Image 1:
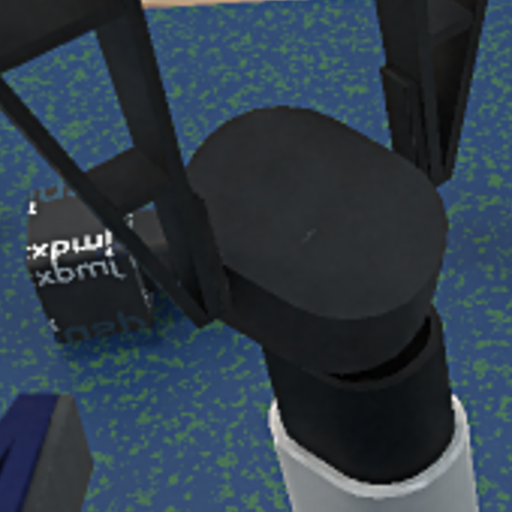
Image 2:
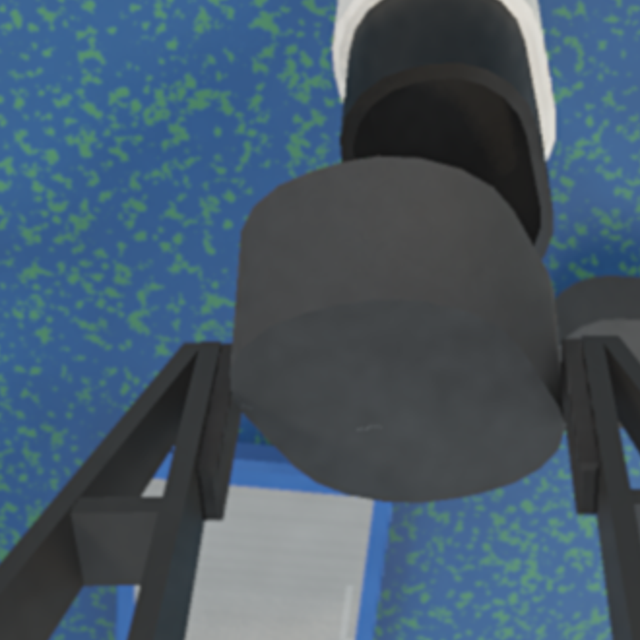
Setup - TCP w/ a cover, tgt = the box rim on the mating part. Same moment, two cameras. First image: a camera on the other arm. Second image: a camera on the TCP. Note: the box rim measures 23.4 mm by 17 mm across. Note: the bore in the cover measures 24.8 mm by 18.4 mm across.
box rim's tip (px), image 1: (348, 322)
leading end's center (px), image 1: (309, 270)
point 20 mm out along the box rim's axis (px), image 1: (323, 198)
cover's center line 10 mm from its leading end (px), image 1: (314, 223)
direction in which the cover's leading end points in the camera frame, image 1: [-0.19, 0.48, 0.86]
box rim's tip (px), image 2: (448, 187)
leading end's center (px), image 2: (400, 272)
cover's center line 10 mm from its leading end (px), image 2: (401, 377)
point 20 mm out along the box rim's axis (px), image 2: (452, 319)
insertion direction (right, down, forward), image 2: [-0.01, -0.54, 0.84]
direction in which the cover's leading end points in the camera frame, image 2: [-0.02, -0.80, 0.61]
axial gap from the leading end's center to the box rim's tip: 12.2 mm
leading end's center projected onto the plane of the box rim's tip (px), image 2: (402, 195)
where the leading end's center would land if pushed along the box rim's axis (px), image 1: (325, 343)
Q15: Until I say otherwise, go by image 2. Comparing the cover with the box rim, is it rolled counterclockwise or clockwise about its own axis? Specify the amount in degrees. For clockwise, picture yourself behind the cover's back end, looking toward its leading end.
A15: 10.7° counterclockwise
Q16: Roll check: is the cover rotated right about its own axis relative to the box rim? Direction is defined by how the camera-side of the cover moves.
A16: no
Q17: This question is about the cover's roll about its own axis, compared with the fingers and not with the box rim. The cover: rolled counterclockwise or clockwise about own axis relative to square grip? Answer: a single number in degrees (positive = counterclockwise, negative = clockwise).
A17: 21.2
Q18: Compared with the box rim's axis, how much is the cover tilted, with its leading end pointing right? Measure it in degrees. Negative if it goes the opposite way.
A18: -0.8
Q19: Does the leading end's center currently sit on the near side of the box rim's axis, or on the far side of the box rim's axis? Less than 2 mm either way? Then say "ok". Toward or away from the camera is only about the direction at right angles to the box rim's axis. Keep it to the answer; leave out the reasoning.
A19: ok
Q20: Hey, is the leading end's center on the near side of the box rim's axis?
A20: no
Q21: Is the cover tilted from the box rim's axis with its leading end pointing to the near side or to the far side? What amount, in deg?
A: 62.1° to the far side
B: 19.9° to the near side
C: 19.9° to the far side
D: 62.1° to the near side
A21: B
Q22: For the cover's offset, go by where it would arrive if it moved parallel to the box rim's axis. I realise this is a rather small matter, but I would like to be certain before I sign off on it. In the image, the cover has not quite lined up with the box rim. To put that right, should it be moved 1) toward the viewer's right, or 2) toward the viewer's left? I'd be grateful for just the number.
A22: 1
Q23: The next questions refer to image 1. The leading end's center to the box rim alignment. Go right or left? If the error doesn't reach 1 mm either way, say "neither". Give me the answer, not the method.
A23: right
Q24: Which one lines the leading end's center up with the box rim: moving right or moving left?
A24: right
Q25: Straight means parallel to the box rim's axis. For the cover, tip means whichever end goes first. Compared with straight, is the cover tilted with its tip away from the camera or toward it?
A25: It's tilted with its tip away from the camera.
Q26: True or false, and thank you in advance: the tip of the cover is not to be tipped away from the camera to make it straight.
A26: True
